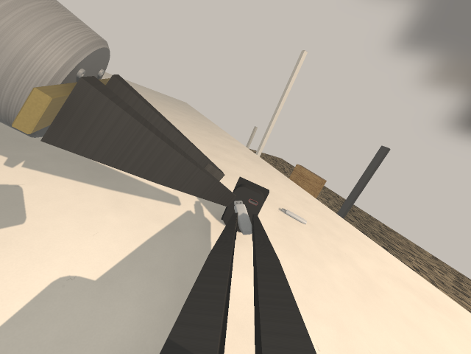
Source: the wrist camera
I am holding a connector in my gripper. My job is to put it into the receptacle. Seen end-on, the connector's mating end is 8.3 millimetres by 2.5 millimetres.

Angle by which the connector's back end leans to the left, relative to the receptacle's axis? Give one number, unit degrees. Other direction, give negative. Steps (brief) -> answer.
Tip at (238, 201)
30 mm back along its center line: (244, 223)
If it were straight, that would be at (232, 216)
The difference has a component of 14.3 px to the right
At about 1.23 px/mm, that's 14.3 / 1.23 = 11.6 mm
Its back end leans asin(11.6 / 30) = 23° that way, so its tip points to the left
Answer: -23

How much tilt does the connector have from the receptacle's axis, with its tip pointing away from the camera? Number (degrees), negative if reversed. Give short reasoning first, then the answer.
Tip at (238, 201)
30 mm back along its center line: (244, 223)
If it were straight, that would be at (232, 216)
The difference has a component of 4.6 px further from the camera
At about 1.09 px/mm, that's 4.6 / 1.09 = 4.2 mm
Its back end leans asin(4.2 / 30) = 8° that way, so its tip points nearer to the camera
Answer: -8

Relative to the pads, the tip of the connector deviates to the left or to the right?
Left

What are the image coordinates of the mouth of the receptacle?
(253, 202)

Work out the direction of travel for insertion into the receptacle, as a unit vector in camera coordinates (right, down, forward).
[0.19, -0.24, 0.95]

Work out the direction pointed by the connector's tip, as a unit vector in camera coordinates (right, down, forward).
[-0.15, -0.46, 0.87]

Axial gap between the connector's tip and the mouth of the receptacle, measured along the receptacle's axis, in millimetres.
9.4 mm

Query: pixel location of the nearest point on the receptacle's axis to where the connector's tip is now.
(252, 206)

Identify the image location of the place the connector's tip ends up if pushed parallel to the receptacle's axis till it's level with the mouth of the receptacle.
(239, 198)
